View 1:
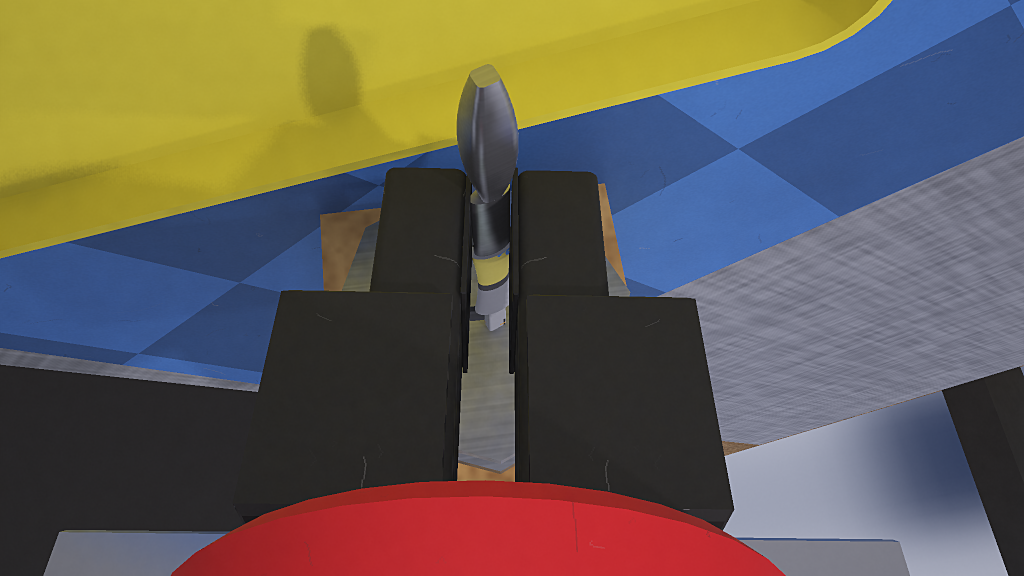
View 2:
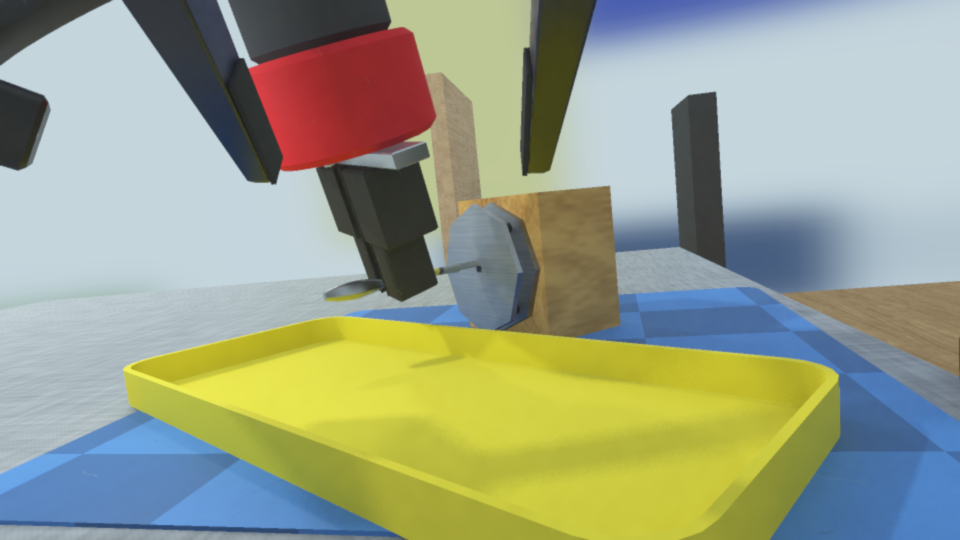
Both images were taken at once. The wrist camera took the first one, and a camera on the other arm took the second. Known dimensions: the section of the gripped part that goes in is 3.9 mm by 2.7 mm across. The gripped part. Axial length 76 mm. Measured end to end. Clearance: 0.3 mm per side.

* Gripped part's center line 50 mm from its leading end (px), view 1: (489, 189)
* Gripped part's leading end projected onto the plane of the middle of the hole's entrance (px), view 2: (475, 263)
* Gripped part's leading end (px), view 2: (474, 263)
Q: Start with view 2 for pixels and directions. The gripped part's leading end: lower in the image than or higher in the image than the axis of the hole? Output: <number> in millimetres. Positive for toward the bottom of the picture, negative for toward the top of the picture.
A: -3
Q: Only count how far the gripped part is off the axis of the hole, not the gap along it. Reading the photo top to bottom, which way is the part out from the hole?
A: Toward the top
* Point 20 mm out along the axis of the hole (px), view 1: (476, 272)
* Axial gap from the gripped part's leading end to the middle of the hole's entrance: 0 mm
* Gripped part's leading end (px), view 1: (495, 322)
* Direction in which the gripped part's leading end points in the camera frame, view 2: [0.82, -0.19, 0.54]
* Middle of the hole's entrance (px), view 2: (479, 269)
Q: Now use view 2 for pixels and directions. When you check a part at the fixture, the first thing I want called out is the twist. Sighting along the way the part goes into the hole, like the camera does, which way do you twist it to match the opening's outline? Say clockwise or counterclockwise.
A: clockwise
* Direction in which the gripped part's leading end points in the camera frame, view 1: [0.00, 0.44, 0.90]
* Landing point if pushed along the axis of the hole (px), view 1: (495, 323)
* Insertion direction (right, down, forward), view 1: [-0.02, 0.40, 0.91]
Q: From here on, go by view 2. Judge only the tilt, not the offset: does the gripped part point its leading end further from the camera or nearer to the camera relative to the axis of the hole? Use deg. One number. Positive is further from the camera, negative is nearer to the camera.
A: 0
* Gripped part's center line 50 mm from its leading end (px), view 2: (381, 284)
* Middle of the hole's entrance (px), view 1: (478, 313)
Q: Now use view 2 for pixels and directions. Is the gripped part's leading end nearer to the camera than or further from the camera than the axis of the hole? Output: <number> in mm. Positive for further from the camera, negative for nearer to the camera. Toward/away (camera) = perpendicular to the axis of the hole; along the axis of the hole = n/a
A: +3
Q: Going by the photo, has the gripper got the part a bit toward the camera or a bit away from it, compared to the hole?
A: A bit away from the camera, 3 mm.
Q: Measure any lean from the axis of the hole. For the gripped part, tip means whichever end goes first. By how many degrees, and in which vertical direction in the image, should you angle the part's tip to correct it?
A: 3° down
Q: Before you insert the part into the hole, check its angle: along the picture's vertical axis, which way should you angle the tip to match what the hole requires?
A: Down
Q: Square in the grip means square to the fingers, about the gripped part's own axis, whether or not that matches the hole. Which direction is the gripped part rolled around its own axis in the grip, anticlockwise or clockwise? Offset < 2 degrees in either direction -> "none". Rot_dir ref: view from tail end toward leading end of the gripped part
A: Anticlockwise
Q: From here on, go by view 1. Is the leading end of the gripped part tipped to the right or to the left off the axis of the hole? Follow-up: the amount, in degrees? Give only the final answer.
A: Right, 1 degree
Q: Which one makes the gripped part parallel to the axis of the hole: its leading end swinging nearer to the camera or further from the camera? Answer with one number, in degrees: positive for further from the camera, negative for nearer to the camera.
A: +3
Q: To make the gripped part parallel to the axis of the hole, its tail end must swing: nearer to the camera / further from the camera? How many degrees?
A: Nearer, 3 degrees
